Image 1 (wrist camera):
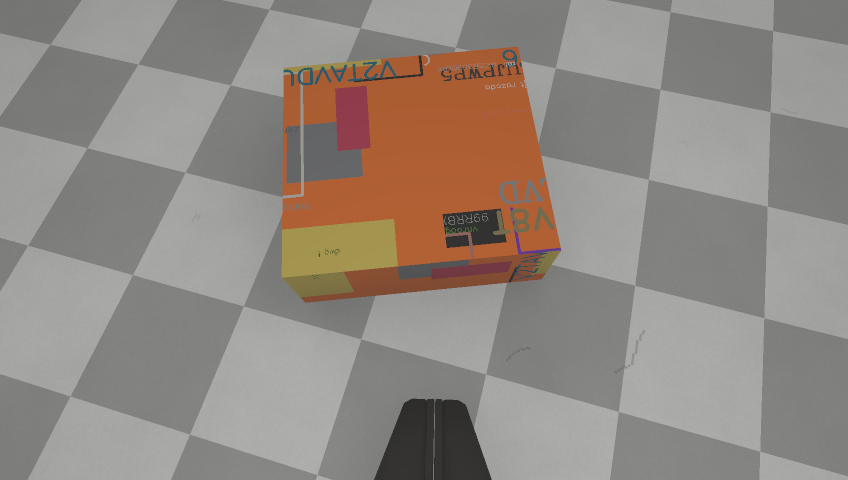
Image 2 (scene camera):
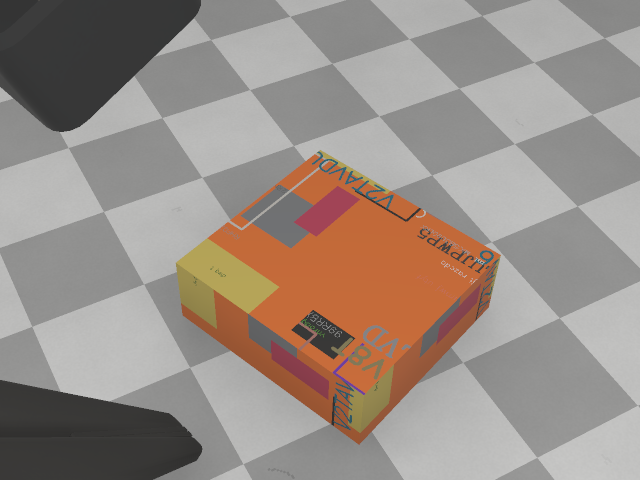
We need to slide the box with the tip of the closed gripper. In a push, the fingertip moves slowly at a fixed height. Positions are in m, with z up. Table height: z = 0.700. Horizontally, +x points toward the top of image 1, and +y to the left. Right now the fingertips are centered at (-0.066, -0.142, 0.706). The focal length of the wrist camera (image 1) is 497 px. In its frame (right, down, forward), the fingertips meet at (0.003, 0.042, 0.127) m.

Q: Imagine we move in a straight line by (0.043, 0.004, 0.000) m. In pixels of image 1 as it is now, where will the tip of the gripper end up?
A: (419, 247)

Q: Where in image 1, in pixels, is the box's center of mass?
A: (412, 173)

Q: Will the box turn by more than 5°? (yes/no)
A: no

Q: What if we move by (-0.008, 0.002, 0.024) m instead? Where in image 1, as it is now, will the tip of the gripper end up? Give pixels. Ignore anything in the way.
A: (427, 440)

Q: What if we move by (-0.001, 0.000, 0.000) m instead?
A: (434, 406)

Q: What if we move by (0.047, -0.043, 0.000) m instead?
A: (582, 233)

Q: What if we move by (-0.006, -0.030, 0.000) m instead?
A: (555, 428)

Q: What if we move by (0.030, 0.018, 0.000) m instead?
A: (368, 290)
